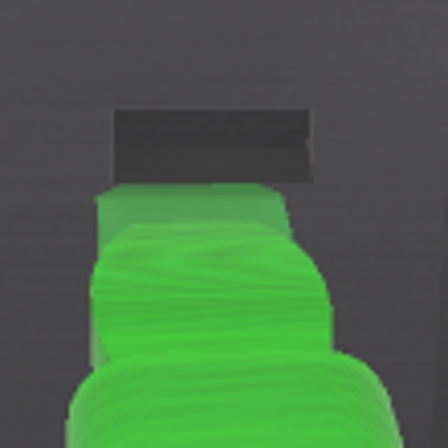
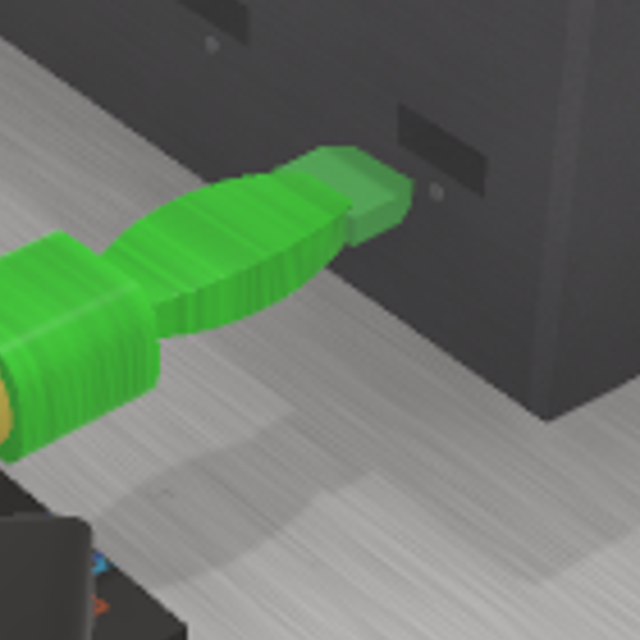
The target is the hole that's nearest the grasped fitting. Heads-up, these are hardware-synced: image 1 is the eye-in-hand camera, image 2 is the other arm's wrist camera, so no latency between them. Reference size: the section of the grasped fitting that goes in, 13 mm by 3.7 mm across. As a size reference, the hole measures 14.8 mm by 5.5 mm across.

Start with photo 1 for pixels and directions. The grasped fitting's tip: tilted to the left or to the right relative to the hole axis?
left

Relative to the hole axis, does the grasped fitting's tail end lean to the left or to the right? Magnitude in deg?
right, 3°

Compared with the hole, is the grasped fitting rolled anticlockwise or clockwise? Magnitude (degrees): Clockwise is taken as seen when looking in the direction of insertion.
0°

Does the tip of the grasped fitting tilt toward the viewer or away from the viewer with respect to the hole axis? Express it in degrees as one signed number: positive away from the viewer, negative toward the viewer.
0

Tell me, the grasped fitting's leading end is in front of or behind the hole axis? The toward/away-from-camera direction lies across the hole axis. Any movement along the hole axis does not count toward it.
behind

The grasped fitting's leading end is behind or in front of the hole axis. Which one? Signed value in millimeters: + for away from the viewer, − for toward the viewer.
1.6
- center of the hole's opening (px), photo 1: (213, 147)
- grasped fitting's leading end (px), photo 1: (186, 203)
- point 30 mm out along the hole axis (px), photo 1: (222, 312)
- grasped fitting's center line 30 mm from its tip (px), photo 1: (216, 385)
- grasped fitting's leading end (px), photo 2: (382, 173)
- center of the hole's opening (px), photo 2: (440, 149)
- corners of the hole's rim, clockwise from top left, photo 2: (398, 101), (487, 156), (483, 198), (396, 142)
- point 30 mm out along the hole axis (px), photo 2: (231, 239)
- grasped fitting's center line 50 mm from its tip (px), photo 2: (29, 346)
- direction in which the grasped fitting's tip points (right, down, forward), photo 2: [0.77, -0.40, 0.49]
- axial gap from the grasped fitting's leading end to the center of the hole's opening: 6.9 mm
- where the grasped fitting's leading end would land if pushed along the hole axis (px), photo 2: (427, 154)
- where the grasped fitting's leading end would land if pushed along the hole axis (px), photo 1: (185, 168)
